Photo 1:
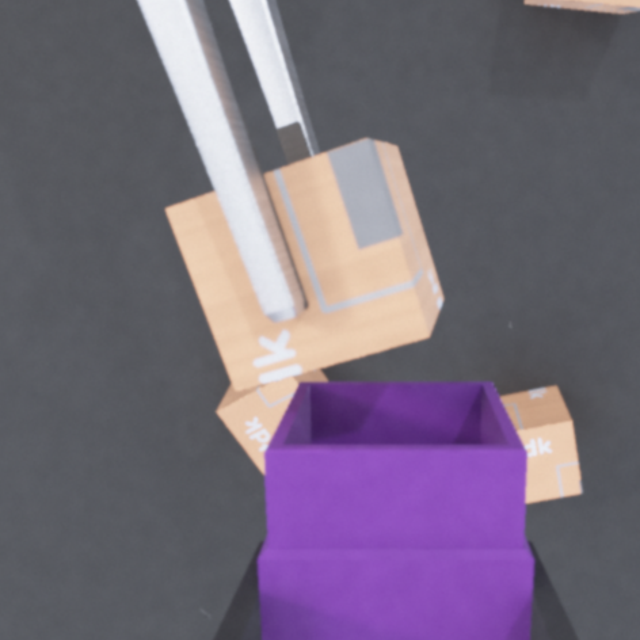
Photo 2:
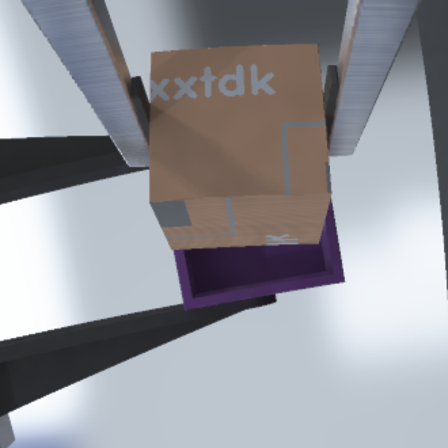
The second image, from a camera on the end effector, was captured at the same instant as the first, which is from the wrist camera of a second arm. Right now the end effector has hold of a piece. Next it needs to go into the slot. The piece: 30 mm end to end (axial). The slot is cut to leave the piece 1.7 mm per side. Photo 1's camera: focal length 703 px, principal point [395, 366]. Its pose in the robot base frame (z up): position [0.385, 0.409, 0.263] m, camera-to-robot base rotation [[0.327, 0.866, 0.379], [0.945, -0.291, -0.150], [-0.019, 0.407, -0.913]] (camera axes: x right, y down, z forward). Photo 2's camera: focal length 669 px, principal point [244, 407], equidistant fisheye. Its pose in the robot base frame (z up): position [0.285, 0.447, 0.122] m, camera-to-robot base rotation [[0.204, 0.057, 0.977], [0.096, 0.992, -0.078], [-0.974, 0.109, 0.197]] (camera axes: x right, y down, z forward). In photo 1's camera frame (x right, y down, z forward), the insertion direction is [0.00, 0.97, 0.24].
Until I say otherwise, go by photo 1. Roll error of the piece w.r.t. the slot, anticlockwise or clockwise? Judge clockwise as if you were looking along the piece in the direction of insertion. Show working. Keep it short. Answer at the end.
Across its leading end, its midline runs from [266, 365] to [437, 315]
Matched to the slot, that would run from [263, 368] to [437, 313]
So it's rolled about 8° clockwise
=> Clockwise

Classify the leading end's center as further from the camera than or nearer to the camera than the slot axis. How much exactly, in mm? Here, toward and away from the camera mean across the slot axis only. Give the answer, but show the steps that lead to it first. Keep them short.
Leading end at [350, 341], slot at [395, 410]
Gap along the axis ≈ 13.3 mm
Pushed straight in, it lands at [351, 411]
Its miss has a component of 0.9 px nearer to the camera
Scale that way ≈ 1.65 px/mm
Offset = 0.9 / 1.65 = 0.5 mm
=> 0.5 mm nearer

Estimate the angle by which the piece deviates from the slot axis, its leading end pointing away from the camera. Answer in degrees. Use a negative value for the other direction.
-2

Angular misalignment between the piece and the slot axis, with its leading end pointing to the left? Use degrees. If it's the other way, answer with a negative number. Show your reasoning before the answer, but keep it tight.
Leading end at [350, 341]
30 mm back along its center line: [294, 176]
If it were straight, that would be at [347, 167]
The difference has a component of 53.7 px to the left
At about 5.9 px/mm, that's 53.7 / 5.9 = 9.1 mm
Its tail end leans asin(9.1 / 30) = 18° that way, so its leading end points to the right
=> -18

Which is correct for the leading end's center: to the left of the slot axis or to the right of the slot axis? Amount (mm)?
8.3 mm left

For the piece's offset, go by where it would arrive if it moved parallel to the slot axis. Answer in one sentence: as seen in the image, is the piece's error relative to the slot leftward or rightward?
Its error is leftward.

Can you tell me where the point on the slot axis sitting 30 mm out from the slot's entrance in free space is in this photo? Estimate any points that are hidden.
[395, 246]

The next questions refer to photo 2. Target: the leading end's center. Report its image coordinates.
[242, 178]

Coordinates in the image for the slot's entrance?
[250, 215]

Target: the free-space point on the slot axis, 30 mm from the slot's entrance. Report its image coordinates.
[253, 209]

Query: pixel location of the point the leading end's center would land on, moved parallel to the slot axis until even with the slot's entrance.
[241, 183]

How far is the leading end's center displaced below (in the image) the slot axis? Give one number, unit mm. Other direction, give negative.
-8.0
